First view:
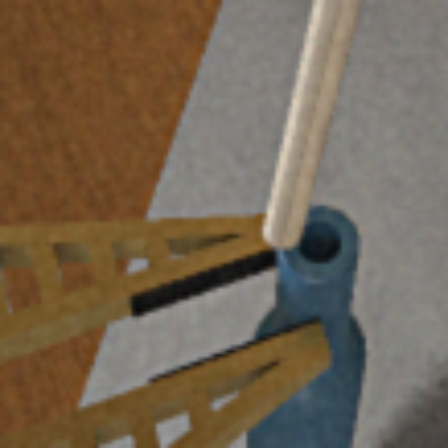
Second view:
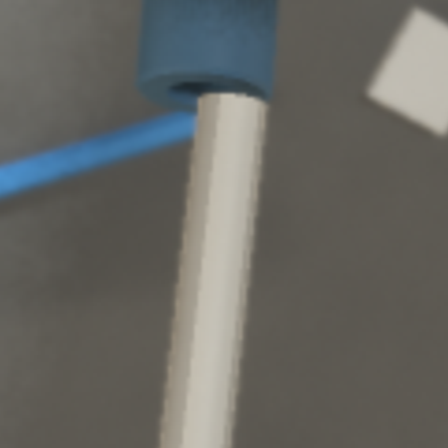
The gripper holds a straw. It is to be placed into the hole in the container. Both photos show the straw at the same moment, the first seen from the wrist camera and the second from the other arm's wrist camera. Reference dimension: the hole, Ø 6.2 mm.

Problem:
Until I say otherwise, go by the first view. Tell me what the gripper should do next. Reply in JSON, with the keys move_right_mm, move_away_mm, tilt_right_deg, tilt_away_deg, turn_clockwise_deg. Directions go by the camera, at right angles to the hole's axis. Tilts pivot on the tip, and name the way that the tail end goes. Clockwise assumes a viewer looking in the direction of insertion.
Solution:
{"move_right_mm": 5.2, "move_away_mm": -0.4, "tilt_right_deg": -5, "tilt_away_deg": 0, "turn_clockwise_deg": 0}
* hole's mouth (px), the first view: (319, 242)
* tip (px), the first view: (282, 231)
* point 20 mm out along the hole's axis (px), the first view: (327, 168)
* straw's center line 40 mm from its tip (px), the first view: (321, 70)
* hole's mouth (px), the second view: (203, 94)
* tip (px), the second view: (232, 102)
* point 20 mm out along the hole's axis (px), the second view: (185, 339)
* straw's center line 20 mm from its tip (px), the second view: (204, 360)
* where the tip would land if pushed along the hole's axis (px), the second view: (234, 77)
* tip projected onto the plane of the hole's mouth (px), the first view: (282, 238)

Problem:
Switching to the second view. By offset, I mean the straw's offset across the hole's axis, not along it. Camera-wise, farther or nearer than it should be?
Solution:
Nearer

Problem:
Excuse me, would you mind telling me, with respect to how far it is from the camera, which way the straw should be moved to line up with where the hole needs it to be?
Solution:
Farther from the camera
